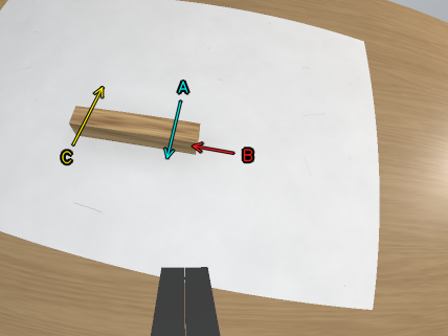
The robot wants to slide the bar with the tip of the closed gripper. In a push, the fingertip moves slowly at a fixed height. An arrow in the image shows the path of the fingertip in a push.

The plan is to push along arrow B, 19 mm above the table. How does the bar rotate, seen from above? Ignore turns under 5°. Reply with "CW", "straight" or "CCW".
straight
